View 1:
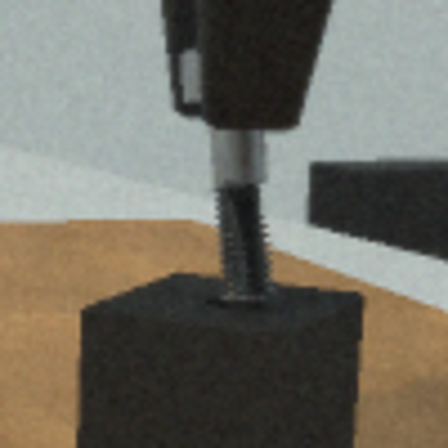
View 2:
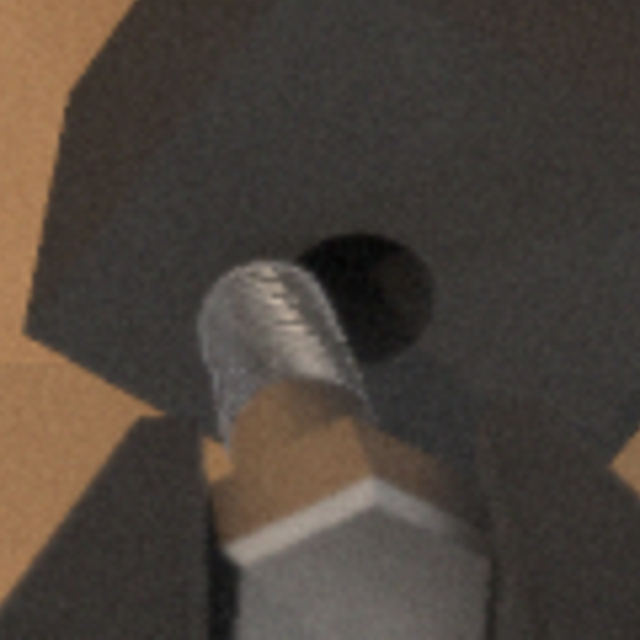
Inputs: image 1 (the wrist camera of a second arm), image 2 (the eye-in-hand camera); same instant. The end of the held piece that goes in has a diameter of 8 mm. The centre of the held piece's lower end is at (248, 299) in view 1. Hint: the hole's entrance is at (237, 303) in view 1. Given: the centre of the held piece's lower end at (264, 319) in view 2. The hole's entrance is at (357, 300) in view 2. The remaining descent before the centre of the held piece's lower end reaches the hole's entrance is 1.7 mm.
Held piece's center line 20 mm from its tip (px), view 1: (238, 158)
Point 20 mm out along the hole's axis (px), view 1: (244, 165)
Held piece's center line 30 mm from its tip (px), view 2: (343, 566)
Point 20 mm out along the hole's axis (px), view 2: (375, 482)
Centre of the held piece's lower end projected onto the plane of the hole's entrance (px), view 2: (264, 305)
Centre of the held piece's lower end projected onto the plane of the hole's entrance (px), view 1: (247, 311)
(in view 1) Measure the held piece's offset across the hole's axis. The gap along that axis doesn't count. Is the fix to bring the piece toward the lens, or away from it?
Away from the lens, 5.3 mm.
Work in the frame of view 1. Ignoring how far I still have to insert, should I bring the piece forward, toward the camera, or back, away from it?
I should bring it back.
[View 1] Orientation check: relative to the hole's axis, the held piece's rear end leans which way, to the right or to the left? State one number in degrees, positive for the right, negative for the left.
-7
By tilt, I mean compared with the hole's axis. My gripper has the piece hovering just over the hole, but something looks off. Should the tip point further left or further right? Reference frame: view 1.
Further left.
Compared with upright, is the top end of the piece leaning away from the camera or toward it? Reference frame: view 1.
away
